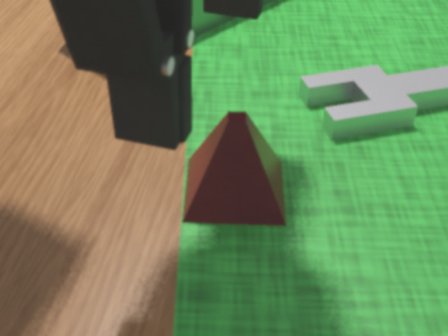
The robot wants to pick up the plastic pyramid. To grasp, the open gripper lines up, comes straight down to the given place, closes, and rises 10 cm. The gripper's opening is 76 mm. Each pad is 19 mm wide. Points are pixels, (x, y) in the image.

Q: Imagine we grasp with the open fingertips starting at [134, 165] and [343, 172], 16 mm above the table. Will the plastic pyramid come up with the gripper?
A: Yes
